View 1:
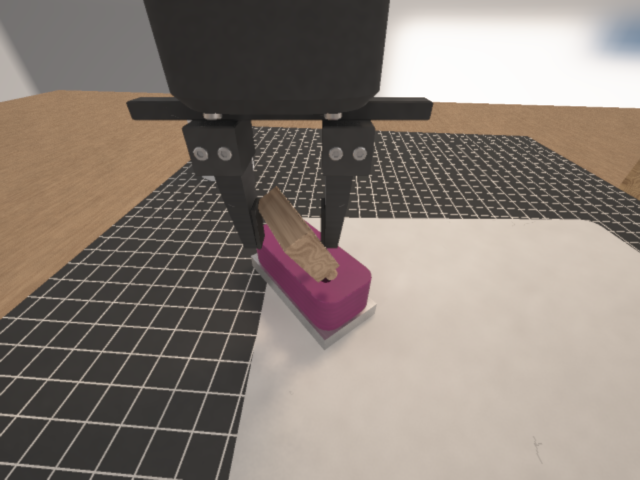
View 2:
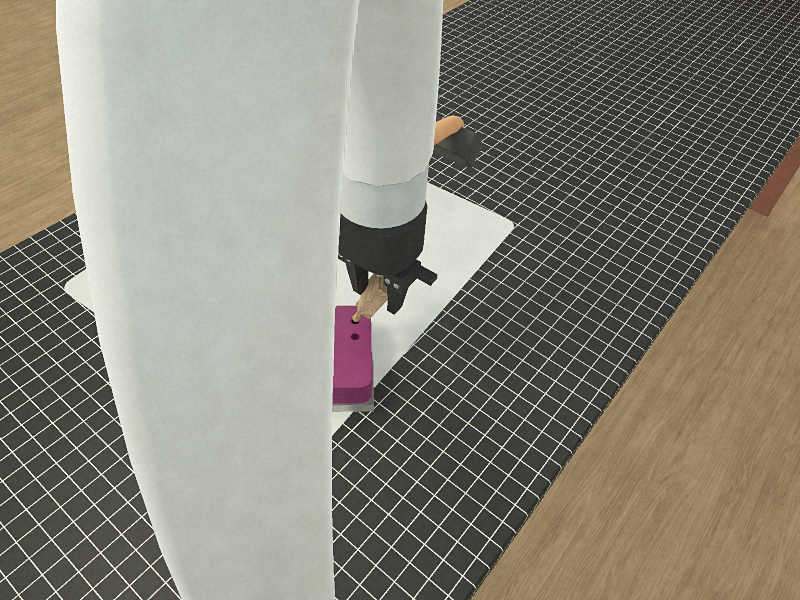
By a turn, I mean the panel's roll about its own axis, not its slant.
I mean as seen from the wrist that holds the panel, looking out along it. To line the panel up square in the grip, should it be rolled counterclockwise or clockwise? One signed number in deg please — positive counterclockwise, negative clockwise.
-32
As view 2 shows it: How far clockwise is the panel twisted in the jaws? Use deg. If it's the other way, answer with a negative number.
-32
